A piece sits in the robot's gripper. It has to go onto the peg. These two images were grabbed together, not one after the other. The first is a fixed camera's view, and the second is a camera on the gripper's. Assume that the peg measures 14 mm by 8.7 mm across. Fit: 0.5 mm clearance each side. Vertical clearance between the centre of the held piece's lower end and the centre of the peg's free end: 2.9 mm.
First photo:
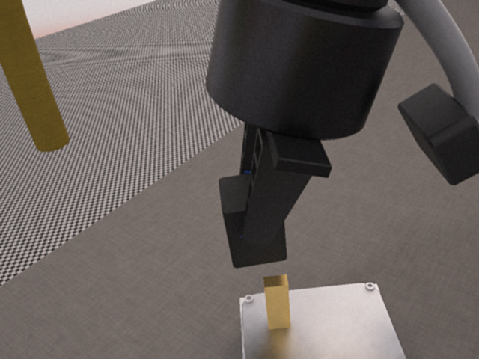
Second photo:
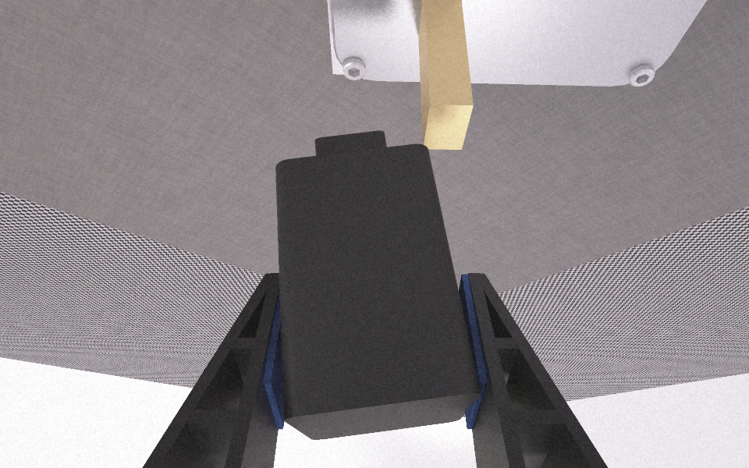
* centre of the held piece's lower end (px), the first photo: (258, 255)
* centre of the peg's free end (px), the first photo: (275, 280)
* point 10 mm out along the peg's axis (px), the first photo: (274, 268)
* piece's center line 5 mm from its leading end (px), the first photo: (257, 250)
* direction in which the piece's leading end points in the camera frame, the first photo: [0.12, 0.75, 0.65]
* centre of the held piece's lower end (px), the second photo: (352, 161)
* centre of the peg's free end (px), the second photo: (446, 128)
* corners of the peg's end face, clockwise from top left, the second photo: (429, 104), (473, 105), (461, 149), (422, 149)
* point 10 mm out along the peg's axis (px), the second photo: (449, 166)
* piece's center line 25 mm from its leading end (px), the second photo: (365, 262)
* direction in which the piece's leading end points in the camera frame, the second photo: [-0.12, -0.88, 0.47]
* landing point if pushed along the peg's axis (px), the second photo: (353, 151)
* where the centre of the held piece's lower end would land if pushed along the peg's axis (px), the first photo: (258, 259)
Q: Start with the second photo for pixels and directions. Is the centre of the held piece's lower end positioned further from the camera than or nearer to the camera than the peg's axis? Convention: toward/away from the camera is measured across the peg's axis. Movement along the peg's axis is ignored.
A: further
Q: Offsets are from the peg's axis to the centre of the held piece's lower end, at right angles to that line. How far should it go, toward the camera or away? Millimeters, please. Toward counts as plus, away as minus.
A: +7.1 mm
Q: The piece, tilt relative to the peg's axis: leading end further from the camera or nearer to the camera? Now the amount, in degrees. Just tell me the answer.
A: 2° nearer
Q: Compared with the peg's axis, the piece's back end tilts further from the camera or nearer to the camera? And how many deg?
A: 2° further
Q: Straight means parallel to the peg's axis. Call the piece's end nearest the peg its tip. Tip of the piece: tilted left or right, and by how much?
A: Left by 8°
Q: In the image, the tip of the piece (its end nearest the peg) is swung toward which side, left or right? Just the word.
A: left
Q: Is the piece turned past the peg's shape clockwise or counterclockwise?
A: counterclockwise
